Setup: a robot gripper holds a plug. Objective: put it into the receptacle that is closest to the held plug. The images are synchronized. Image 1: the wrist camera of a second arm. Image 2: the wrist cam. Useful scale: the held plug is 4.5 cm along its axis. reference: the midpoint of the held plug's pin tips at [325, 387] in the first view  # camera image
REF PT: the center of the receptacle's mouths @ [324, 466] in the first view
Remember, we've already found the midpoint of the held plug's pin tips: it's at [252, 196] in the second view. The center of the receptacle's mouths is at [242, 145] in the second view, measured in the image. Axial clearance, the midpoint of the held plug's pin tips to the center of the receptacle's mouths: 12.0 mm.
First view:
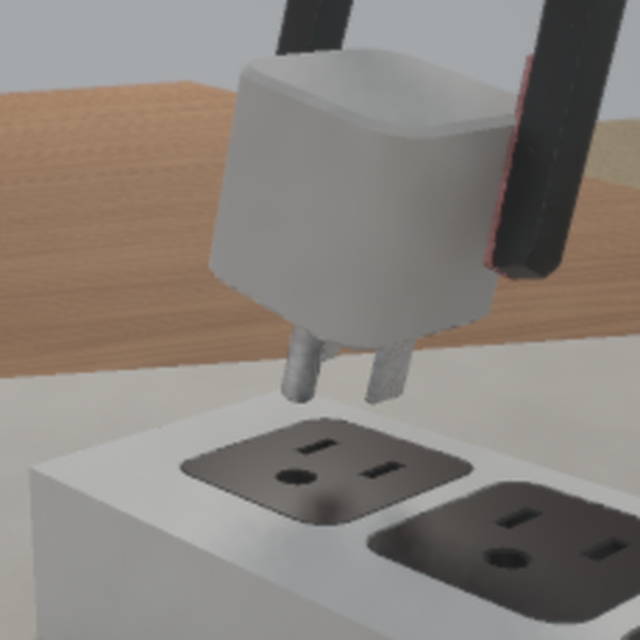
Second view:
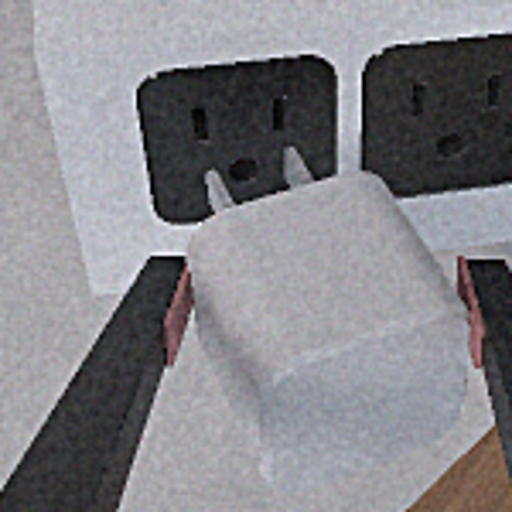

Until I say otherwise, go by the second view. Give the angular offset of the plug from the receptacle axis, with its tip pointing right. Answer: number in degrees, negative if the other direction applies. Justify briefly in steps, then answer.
Tip at [252, 196]
30 mm back along its center line: [327, 331]
If it were straight, that would be at [280, 343]
The difference has a component of 48.9 px right
At about 7.03 px/mm, that's 48.9 / 7.03 = 7.0 mm
Its back end leans asin(7.0 / 30) = 13° that way, so its tip points left
Answer: -13
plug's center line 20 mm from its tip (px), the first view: [353, 259]
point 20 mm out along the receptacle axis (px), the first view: [326, 333]
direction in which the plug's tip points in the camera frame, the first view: [-0.11, 0.90, 0.42]
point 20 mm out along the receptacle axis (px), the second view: [258, 232]
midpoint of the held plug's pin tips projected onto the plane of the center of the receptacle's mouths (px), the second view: [242, 145]
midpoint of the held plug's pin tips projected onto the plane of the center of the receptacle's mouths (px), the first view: [325, 466]
